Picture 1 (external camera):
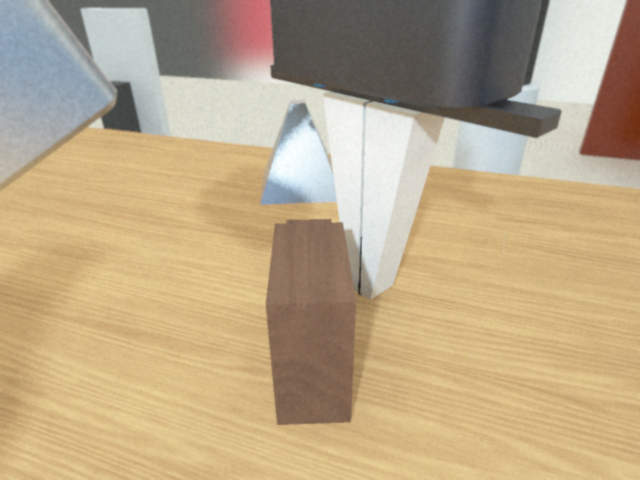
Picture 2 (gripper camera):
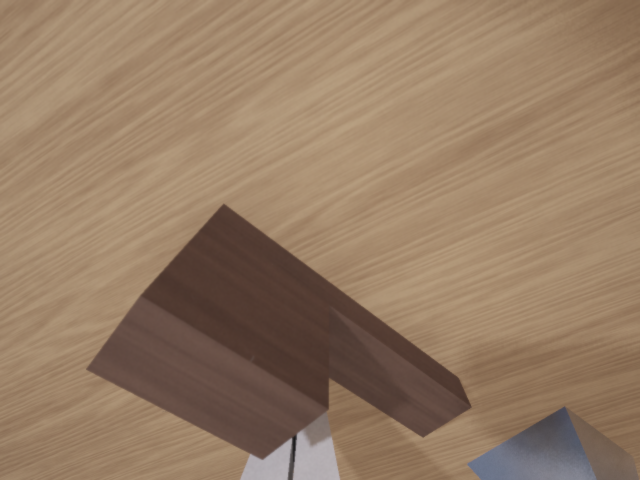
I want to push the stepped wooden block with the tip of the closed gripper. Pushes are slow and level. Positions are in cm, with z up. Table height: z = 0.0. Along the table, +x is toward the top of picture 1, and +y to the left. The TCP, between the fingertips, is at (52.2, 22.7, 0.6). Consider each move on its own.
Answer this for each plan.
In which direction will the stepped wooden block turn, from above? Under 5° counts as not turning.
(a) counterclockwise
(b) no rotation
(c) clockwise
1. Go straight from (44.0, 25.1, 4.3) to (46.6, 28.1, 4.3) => c
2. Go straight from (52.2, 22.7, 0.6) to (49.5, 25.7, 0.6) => a
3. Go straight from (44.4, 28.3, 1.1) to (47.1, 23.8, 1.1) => a
